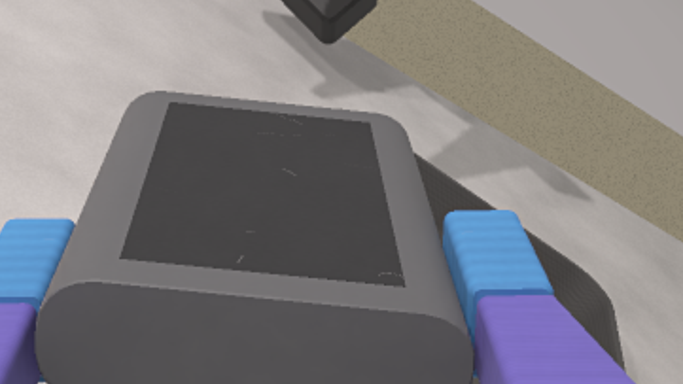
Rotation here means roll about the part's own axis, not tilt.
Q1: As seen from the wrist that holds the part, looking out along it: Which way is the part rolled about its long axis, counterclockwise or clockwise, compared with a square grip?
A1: clockwise
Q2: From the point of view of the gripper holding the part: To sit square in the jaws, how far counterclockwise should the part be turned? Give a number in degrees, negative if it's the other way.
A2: 7.3
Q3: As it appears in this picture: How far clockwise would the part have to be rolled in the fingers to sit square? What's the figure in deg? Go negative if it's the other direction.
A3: -7.3
